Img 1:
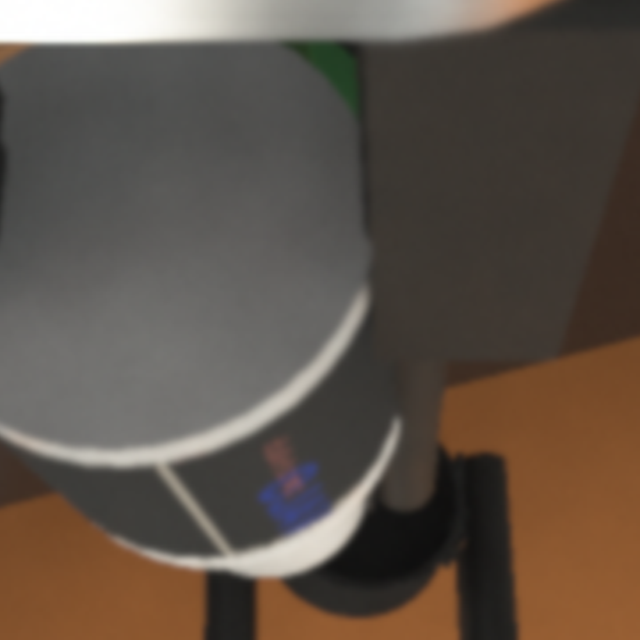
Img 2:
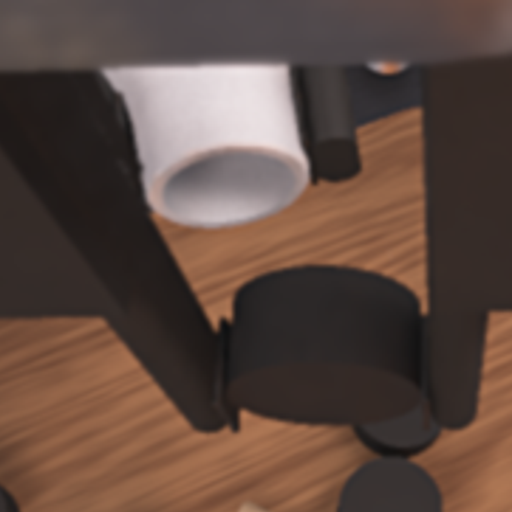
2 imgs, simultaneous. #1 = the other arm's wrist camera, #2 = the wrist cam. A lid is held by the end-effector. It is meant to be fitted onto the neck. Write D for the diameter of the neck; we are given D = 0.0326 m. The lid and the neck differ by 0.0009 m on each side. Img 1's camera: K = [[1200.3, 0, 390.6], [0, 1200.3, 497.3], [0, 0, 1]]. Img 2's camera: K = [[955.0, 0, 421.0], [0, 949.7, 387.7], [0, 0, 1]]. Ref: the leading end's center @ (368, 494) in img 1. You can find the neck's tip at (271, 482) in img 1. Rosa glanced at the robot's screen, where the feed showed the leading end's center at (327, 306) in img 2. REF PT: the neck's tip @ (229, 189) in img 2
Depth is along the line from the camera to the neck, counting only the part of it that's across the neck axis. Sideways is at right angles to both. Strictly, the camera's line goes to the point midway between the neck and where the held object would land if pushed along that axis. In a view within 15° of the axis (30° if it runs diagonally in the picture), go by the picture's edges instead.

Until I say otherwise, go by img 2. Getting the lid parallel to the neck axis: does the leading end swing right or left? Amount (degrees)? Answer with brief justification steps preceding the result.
Leading end at (327, 306)
10 mm back along its center line: (326, 352)
If it were straight, that would be at (338, 352)
The difference has a component of 11.7 px left
At about 5.09 px/mm, that's 11.7 / 5.09 = 2.3 mm
Its tail end leans asin(2.3 / 10) = 13° that way, so its leading end points right
Final answer: left, 13°

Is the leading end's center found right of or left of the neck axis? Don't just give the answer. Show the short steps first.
Leading end at (327, 306), neck at (229, 189)
Gap along the axis ≈ 27.2 mm
Pushed straight on, it lands at (300, 188)
Its miss has a component of 69.3 px right
Scale that way ≈ 4.92 px/mm
Offset = 69.3 / 4.92 = 14.1 mm
Final answer: right

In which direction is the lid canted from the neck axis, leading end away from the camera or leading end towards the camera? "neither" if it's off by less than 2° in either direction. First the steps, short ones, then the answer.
If it were straight, the lid would be seen about 68° from end-on
It's seen about 65° from end-on
Its tail end leans 68 - 65 = 3° towards the camera, so its leading end points away from the camera
Final answer: away

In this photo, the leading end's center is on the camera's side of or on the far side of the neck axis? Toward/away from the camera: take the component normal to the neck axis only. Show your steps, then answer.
Img 2: leading end at (327, 306), neck at (229, 189)
Img 1: leading end at (368, 494), neck at (271, 482)
Let g be the gap along the axis, d the offset away from img 2's camera, and s the offset to the right in img 2
s ≈ 14.1 mm
In img 2 it looks 25.8 mm out along the axis: 0.87 g + 0.49 d - 0.02 s = 25.8
In img 1 it looks 10.5 mm out along the axis: 0.36 g - 0.86 d + 0.36 s = 10.5
Solving: g = 27.1 mm, d = 5.1 mm
Final answer: far side
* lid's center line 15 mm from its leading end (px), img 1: (357, 522)
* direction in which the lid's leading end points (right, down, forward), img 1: [0.15, -0.36, -0.92]
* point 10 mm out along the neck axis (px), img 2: (238, 233)
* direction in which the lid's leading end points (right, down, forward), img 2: [-0.01, -0.94, 0.34]
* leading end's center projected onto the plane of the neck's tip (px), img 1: (353, 445)

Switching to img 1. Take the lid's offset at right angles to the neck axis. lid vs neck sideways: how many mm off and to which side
14.9 mm, right

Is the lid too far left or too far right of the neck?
right
